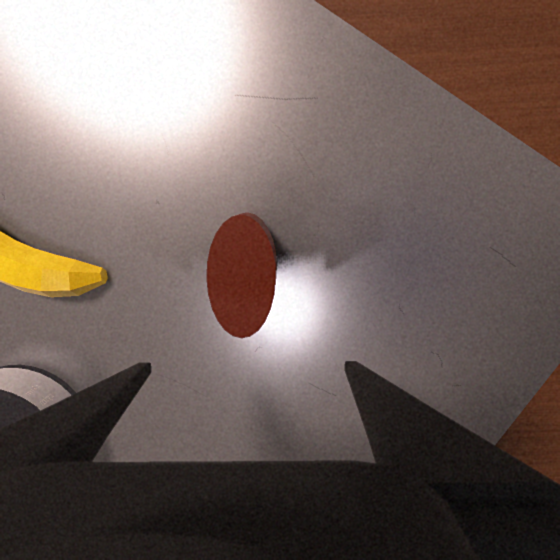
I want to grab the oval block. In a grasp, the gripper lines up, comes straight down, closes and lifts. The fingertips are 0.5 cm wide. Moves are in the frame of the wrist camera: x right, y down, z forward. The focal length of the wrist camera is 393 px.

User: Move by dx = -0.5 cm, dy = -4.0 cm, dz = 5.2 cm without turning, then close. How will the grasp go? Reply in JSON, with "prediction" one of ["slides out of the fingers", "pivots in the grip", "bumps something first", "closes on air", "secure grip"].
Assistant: {"prediction": "secure grip"}

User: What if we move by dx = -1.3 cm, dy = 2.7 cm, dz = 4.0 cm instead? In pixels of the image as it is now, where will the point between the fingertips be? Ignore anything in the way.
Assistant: [229, 404]

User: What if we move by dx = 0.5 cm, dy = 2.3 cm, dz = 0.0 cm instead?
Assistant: [260, 426]

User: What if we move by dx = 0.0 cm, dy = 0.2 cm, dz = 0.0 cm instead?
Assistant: [247, 372]
